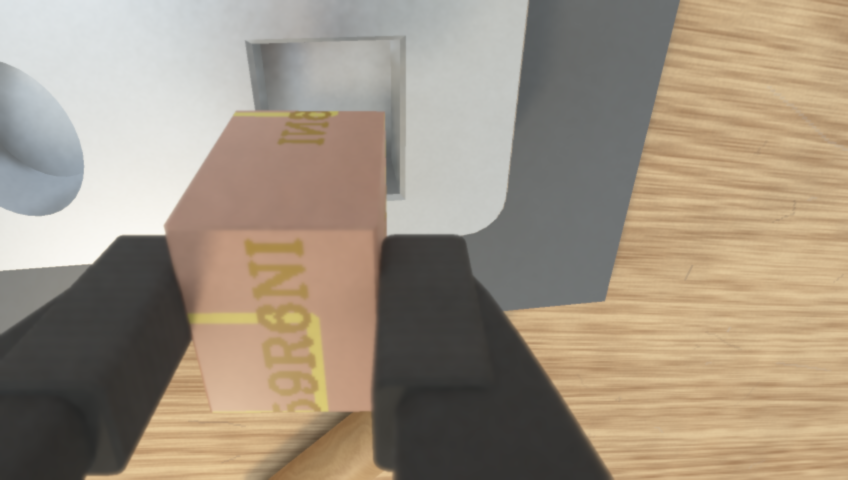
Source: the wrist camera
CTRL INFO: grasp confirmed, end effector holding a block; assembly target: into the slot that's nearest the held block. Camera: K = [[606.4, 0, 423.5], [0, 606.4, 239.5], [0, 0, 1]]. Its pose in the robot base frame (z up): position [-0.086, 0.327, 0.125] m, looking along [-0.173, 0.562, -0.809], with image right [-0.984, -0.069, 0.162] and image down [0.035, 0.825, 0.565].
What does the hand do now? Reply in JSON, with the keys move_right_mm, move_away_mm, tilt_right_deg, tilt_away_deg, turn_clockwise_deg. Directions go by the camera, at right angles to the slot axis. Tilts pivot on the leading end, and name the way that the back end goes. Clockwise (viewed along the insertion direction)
{"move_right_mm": 3.2, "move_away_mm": -1.0, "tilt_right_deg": 8, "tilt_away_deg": 2, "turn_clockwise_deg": 0}

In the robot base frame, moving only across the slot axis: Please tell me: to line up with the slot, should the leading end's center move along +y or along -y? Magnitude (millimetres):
-y, 1.1 mm

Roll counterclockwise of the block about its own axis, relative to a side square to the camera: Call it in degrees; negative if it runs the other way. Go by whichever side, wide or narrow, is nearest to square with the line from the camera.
16

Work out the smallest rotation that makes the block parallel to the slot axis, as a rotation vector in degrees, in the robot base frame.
[-1, -8, 0]

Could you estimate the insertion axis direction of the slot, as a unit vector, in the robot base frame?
[0.00, 0.00, -1.00]
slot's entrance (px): (333, 128)
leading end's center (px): (318, 193)
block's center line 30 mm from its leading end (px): (286, 322)
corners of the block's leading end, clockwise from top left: (236, 109), (384, 110), (387, 264), (261, 264)
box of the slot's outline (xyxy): [251, 41, 400, 204]
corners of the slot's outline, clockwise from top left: (251, 45), (400, 41), (400, 196), (273, 204)
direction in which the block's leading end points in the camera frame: [-0.03, -0.54, 0.84]
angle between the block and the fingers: 6 degrees
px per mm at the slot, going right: 5.6
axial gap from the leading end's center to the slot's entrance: 21.5 mm
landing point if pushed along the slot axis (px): (315, 133)
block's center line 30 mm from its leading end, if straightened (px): (324, 326)
